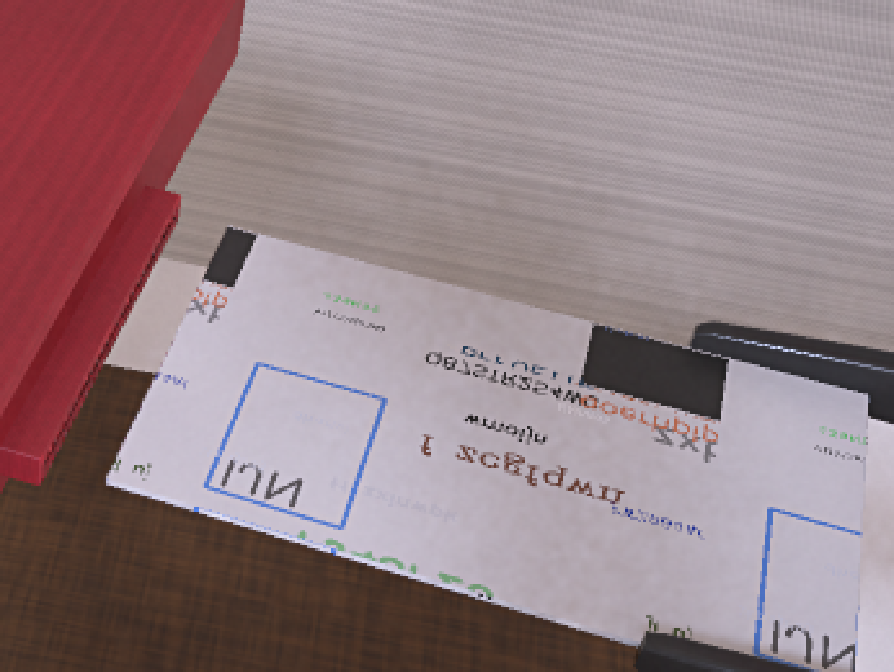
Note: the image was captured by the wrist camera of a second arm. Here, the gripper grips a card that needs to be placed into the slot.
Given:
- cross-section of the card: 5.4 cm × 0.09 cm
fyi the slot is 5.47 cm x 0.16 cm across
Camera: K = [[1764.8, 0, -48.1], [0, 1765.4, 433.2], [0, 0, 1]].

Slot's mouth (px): (116, 329)
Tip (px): (170, 344)
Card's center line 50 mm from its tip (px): (555, 454)
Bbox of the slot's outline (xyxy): [47, 212, 176, 465]
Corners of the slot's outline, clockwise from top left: (176, 212), (175, 221), (47, 465), (48, 456)
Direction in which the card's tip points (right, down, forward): [-0.93, -0.28, 0.25]
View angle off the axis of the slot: 79°
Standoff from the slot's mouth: 7.5 mm
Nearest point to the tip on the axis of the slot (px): (170, 345)
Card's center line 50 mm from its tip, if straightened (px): (556, 453)
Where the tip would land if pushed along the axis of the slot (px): (116, 329)
